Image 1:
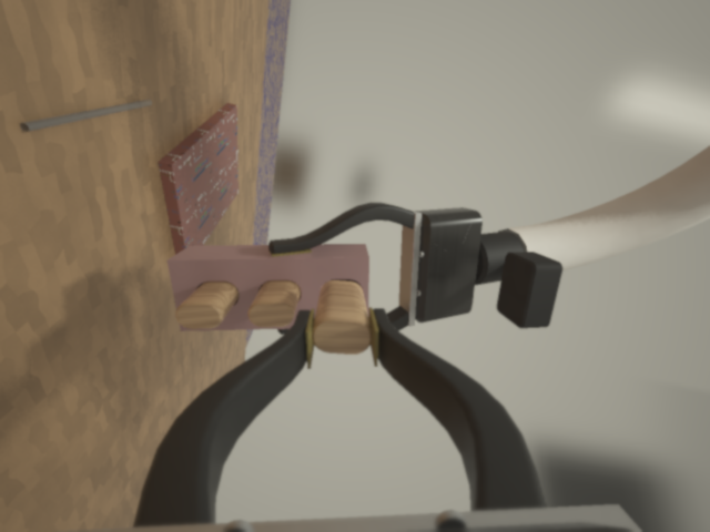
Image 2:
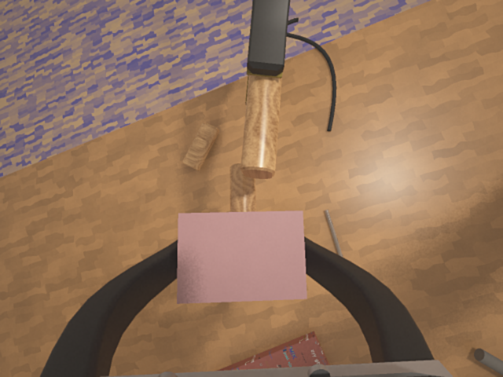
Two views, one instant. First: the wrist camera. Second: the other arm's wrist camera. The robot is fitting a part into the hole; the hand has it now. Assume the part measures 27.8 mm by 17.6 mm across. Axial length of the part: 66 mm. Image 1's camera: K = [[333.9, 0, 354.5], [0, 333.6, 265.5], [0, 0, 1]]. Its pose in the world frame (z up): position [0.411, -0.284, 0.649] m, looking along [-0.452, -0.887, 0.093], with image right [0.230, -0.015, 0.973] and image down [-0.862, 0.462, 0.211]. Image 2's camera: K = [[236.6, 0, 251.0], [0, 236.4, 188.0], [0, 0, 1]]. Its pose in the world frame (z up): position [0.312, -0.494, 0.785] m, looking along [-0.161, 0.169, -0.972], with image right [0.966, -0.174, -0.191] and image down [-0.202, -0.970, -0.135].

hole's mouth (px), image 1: (341, 292)
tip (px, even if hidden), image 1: (341, 293)
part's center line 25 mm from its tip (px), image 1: (341, 306)
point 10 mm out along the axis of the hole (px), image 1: (341, 298)
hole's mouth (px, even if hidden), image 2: (243, 212)
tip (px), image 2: (257, 174)
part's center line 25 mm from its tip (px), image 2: (261, 129)
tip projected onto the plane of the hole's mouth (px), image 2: (258, 212)
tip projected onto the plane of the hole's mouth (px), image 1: (341, 282)

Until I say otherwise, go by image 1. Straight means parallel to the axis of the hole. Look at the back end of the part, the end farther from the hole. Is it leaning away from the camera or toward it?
Toward it

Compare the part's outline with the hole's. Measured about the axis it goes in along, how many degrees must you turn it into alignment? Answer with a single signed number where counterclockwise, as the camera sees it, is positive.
+6 degrees

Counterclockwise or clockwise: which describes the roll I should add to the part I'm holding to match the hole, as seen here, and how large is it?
Counterclockwise, 6°.

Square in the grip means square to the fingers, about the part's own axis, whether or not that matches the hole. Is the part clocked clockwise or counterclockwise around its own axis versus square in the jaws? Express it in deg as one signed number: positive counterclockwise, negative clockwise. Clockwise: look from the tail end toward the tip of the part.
-6

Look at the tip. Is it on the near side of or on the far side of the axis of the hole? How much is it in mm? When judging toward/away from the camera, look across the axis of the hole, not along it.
7.7 mm to the near side
